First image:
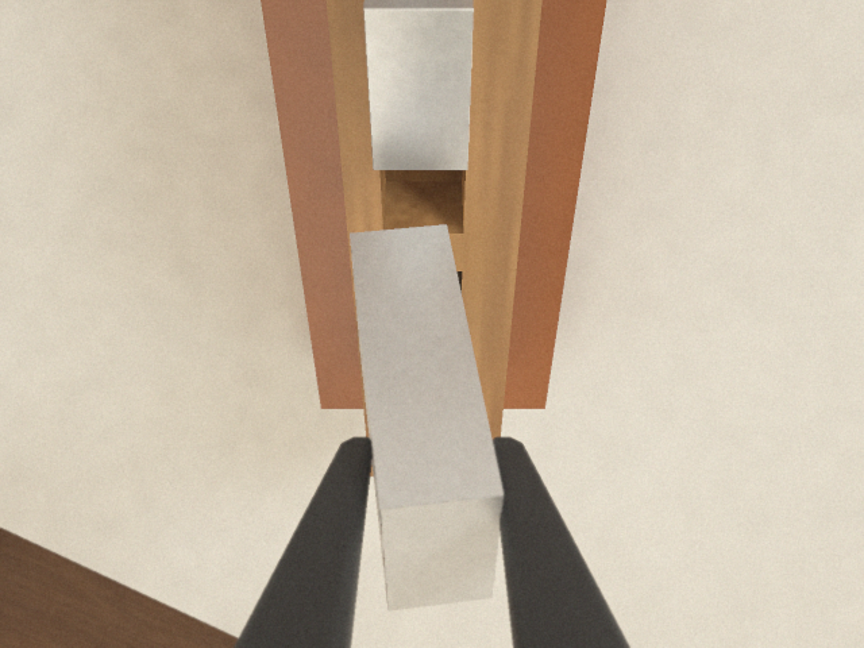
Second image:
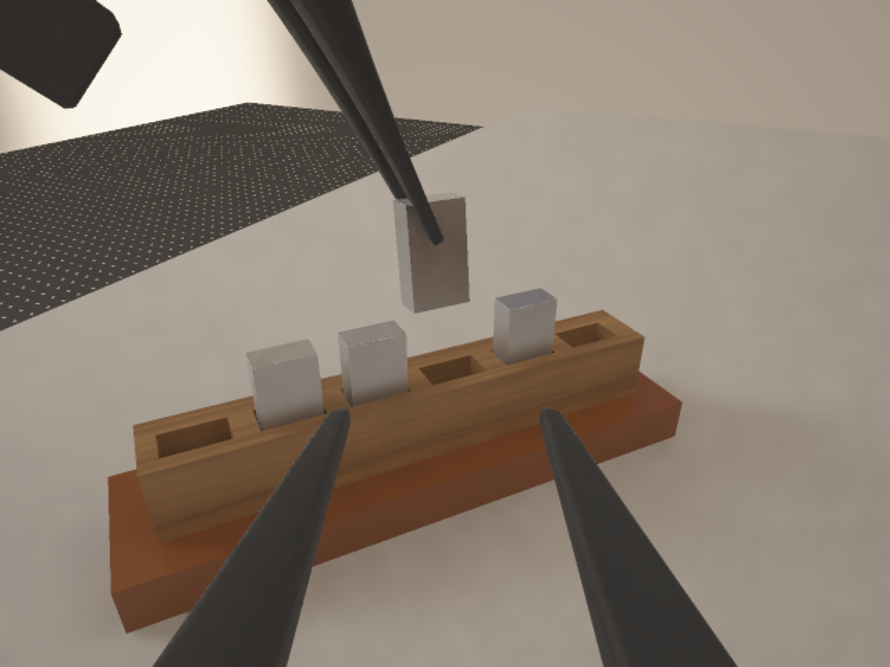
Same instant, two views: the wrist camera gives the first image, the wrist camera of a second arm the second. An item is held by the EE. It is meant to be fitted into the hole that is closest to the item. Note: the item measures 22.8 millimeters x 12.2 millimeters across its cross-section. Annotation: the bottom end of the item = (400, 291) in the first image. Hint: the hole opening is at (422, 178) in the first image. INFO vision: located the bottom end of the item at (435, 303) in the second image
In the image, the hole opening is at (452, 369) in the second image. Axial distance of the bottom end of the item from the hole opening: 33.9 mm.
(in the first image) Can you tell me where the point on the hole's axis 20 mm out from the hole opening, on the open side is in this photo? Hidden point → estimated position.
(422, 264)
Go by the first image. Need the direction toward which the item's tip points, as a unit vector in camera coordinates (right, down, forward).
[-0.13, -0.74, 0.66]
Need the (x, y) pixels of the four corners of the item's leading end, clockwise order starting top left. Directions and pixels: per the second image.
(401, 304), (455, 293), (469, 301), (414, 313)
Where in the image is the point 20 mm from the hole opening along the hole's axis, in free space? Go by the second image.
(452, 327)
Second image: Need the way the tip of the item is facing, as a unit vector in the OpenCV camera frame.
[0.06, 0.92, 0.38]
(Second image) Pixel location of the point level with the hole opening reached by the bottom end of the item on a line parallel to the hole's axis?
(436, 377)
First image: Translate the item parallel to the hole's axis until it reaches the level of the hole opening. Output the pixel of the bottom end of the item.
(405, 135)
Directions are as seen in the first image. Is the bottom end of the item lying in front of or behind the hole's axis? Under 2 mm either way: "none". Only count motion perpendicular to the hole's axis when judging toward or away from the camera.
In front
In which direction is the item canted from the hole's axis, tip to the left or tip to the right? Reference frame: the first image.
Left
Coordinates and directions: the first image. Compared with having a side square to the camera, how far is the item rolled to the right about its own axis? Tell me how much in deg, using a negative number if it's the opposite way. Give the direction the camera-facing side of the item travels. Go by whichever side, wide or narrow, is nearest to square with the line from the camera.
+5
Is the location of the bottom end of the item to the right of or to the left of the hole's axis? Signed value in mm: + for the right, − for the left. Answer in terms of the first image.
-3
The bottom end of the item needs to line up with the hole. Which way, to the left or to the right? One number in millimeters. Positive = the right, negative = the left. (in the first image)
+3
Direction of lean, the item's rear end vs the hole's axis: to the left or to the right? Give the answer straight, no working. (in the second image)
Left
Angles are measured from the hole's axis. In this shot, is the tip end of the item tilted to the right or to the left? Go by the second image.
It's tilted to the right.
